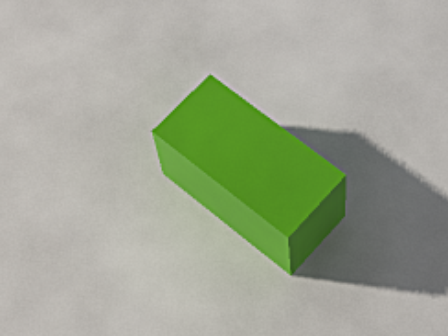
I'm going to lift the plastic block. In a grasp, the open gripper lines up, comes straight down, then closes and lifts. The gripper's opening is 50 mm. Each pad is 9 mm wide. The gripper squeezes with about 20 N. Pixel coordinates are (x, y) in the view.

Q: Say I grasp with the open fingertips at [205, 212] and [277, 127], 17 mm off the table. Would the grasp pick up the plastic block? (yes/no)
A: yes
